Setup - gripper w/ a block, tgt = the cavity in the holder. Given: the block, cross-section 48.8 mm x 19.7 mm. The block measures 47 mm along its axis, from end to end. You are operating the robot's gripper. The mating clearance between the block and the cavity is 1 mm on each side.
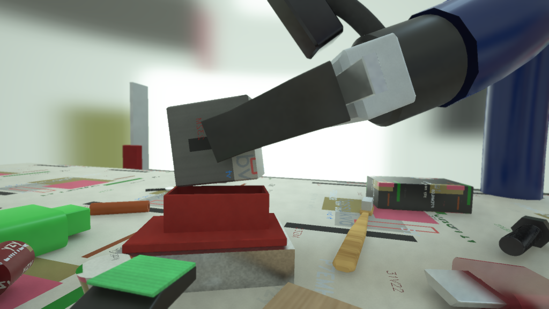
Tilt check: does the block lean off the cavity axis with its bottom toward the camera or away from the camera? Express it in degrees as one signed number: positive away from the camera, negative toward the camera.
-4.1

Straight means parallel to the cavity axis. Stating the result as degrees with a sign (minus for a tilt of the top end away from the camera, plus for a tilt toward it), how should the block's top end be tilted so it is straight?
+4.1°

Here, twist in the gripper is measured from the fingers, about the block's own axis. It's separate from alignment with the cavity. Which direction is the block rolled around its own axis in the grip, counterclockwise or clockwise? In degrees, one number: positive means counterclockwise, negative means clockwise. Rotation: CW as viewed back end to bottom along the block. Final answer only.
-16.5

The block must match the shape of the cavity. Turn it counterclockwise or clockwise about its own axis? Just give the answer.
counterclockwise

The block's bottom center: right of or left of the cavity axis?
right

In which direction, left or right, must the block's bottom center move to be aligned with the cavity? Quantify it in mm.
left, 1.4 mm

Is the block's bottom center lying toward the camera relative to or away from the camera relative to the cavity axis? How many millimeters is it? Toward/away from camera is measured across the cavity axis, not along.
Hard to tell from this view: somewhere between 1.0 mm toward and 12.0 mm away. I'd look again from closer, or from another side.
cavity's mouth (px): (219, 189)
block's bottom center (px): (222, 181)
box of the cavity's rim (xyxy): [167, 185, 266, 194]
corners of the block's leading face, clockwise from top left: (178, 187), (193, 182), (263, 175), (256, 179)
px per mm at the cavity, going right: 1.8
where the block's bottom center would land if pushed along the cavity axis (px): (222, 187)
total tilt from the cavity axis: 8.4°
